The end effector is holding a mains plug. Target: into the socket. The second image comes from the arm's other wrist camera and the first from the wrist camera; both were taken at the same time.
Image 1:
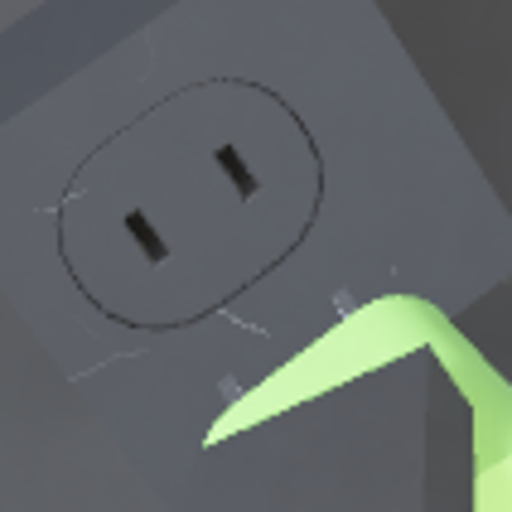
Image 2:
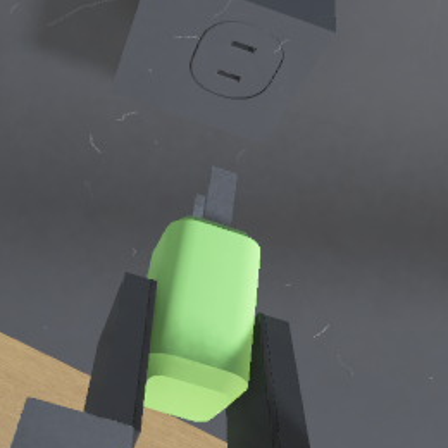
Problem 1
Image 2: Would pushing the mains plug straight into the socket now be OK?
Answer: Yes. It's lined up and straight, so push it straight in.
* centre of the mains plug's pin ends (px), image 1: (297, 359)
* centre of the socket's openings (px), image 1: (193, 204)
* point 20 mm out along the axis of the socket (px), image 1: (234, 265)
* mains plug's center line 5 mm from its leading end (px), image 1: (312, 381)
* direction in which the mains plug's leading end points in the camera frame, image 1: [-0.34, -0.12, 0.93]
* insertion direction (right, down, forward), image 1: [-0.34, -0.12, 0.93]
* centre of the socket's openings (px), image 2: (235, 62)
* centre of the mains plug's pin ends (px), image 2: (215, 184)
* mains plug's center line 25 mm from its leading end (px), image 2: (200, 277)
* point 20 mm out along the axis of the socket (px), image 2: (227, 111)
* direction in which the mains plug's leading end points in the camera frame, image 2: [0.16, -0.68, 0.72]
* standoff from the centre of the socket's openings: 44.9 mm
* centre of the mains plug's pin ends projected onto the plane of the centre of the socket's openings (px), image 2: (235, 62)
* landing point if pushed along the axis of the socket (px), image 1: (192, 204)
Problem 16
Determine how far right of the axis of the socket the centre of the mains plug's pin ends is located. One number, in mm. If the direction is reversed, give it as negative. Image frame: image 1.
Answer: -0.2
